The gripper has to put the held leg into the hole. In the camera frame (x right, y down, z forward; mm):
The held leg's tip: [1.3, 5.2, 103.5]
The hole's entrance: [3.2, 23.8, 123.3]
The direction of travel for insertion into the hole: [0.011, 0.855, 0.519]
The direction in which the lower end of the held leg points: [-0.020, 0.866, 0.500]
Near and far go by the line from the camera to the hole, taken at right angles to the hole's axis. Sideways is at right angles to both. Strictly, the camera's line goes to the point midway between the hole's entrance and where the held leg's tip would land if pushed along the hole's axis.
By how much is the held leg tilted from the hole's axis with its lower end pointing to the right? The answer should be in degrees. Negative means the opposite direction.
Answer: -2
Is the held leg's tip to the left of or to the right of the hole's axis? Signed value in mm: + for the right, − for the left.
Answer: -1.4
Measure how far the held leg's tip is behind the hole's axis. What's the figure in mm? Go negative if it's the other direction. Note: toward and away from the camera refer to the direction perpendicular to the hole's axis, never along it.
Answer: -7.4
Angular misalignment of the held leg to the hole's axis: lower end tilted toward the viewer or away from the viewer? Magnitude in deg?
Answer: Toward, 1 deg
